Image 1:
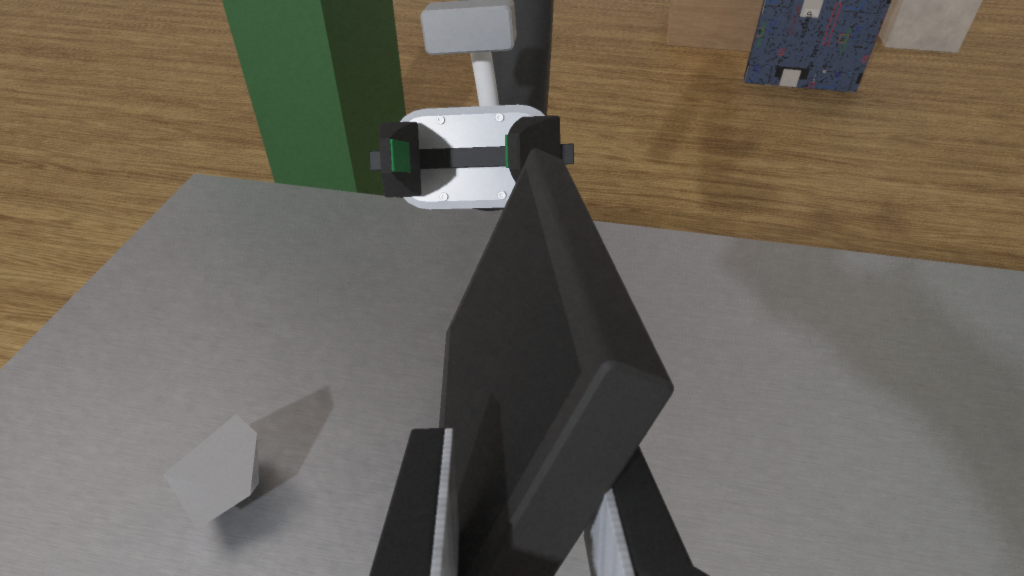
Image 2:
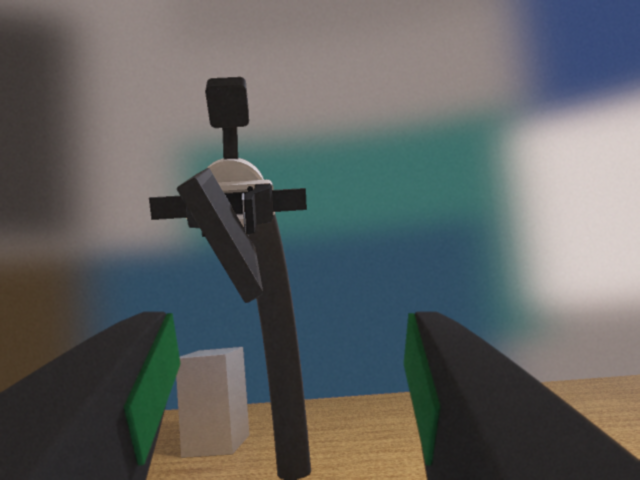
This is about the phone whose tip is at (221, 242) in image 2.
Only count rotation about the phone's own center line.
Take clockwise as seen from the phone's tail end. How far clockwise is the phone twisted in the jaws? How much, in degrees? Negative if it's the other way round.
25

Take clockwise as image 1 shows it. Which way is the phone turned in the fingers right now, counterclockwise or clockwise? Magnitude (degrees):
Clockwise, 25 degrees

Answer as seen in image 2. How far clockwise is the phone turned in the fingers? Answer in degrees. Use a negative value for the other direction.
-25
